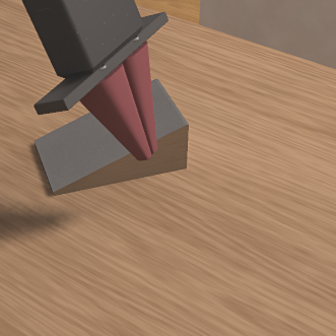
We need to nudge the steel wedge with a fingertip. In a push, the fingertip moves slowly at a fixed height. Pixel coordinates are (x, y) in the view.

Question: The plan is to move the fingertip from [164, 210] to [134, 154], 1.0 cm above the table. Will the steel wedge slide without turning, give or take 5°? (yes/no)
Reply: yes
